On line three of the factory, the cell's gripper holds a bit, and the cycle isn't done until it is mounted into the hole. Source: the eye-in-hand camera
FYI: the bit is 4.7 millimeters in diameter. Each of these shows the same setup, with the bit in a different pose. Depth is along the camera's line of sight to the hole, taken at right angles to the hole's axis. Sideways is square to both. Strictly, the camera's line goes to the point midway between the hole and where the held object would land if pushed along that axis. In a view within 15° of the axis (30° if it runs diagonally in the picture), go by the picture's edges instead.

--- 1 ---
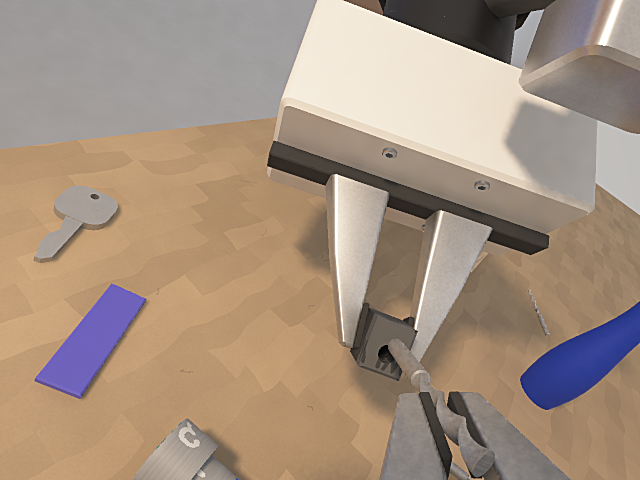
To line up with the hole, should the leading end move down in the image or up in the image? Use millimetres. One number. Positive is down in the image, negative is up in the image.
4.1
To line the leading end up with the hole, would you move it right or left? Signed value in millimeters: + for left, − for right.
1.0
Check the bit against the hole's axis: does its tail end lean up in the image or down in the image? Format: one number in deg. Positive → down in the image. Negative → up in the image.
1
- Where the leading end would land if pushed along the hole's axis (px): [390, 341]
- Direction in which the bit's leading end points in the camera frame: [-0.04, -0.04, 1.00]

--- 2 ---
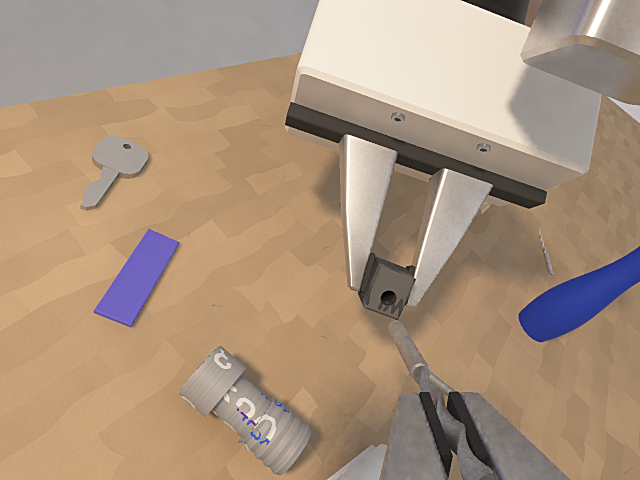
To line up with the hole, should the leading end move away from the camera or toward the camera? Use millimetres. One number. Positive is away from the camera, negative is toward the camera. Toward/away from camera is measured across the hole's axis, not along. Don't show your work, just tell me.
2.1
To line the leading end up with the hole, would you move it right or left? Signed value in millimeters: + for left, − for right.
-2.9
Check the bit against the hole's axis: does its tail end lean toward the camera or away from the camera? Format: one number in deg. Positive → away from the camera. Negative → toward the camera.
0
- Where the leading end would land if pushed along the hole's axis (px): [378, 297]
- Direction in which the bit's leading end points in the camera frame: [-0.04, -0.18, 0.98]

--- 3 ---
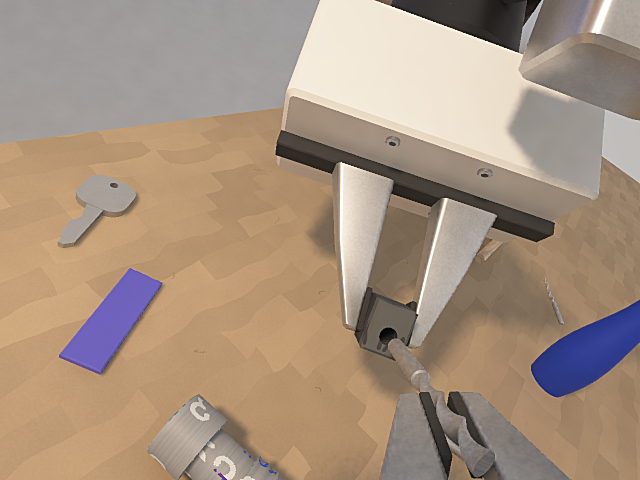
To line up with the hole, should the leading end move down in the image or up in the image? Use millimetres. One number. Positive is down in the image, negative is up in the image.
0.0
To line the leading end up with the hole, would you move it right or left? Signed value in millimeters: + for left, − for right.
0.0
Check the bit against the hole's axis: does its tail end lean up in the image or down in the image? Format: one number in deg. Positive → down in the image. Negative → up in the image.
0
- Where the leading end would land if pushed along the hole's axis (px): [388, 336]
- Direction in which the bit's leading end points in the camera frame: [-0.04, -0.04, 1.00]
